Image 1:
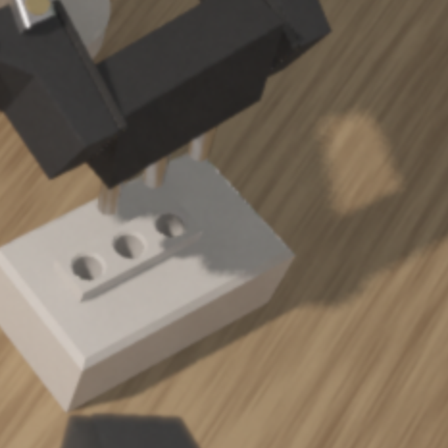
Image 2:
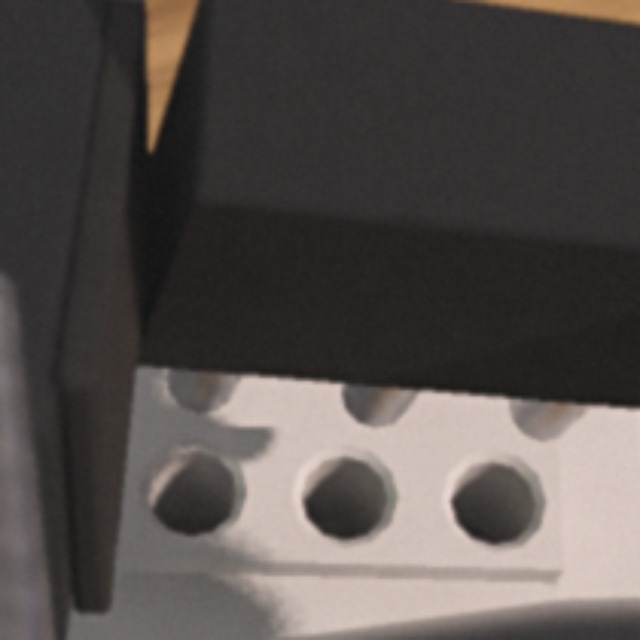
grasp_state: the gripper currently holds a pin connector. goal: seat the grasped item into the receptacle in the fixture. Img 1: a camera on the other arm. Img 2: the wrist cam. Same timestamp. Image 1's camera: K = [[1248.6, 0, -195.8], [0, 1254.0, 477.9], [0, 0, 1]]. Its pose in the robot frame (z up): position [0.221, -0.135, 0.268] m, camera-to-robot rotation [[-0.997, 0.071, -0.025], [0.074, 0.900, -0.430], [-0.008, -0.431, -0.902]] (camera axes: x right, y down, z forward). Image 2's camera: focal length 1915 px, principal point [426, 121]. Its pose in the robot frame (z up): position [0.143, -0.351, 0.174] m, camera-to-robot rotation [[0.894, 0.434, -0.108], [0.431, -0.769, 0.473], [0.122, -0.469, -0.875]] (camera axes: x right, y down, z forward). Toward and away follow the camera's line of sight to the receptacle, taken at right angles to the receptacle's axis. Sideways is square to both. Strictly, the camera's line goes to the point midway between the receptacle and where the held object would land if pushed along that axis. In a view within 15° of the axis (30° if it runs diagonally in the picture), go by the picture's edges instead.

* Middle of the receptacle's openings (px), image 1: [130, 244]
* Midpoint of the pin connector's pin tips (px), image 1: [154, 179]
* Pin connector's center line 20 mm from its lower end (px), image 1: [166, 120]
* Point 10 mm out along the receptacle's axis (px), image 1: [139, 218]
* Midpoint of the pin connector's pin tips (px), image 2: [374, 394]
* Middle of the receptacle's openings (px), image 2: [345, 495]
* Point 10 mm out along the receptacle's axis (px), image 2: [356, 455]
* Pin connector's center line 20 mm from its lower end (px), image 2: [453, 285]
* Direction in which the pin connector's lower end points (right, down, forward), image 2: [-0.26, 0.45, 0.86]
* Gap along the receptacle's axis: 23.7 mm
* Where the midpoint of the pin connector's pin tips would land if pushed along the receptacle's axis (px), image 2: [345, 497]
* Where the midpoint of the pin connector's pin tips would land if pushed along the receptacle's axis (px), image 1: [129, 244]

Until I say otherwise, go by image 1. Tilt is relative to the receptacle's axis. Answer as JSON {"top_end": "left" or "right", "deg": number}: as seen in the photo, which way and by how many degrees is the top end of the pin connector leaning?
{"top_end": "left", "deg": 5.2}

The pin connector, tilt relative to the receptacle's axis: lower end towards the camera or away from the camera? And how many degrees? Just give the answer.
6.0° away

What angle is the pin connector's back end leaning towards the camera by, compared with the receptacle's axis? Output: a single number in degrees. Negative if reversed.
6.0
